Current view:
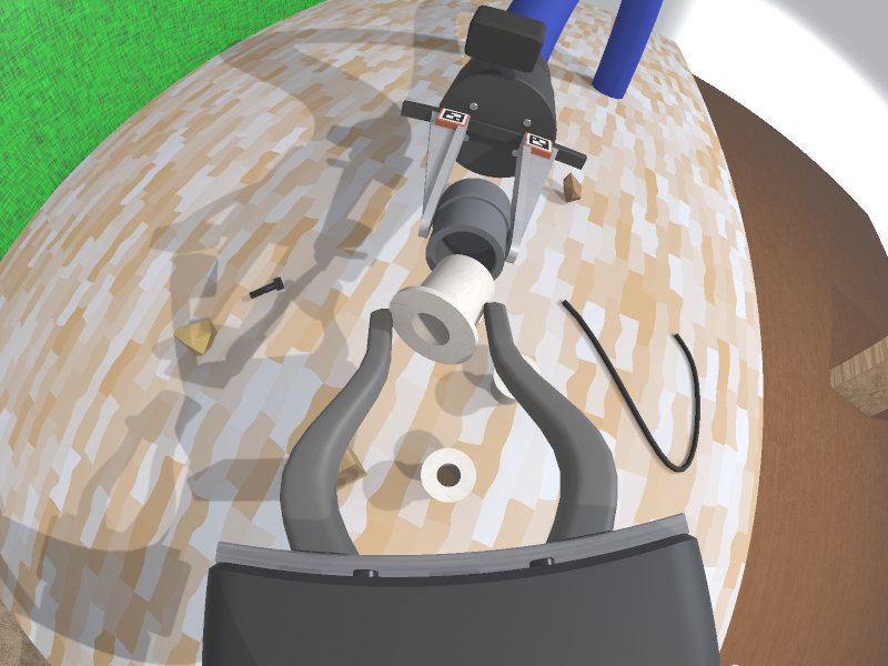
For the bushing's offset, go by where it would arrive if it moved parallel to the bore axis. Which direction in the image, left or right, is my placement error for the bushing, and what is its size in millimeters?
Right, 2.1 mm

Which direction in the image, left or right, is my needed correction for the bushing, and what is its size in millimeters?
Left, 2.1 mm

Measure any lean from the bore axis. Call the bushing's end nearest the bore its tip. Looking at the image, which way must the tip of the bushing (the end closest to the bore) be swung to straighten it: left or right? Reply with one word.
left
